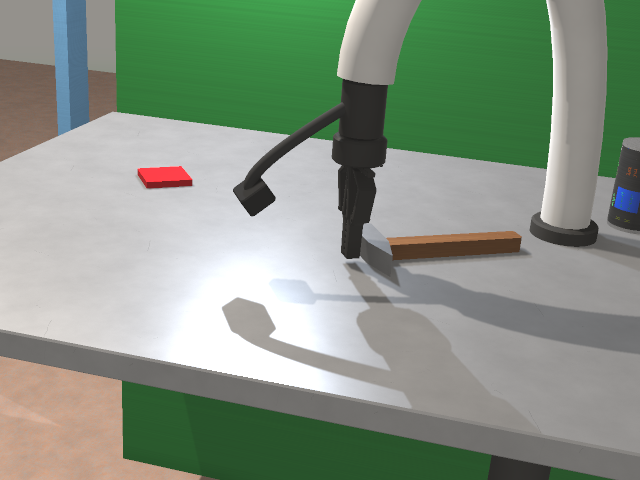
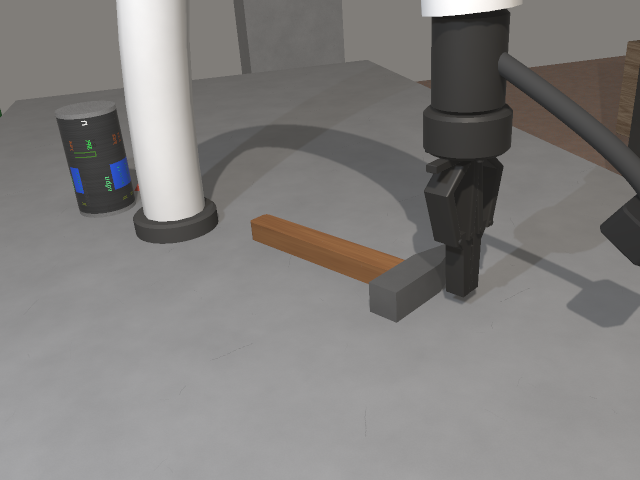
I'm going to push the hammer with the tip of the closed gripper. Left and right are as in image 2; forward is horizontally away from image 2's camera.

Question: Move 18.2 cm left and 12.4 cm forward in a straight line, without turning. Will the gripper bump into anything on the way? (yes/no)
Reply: yes
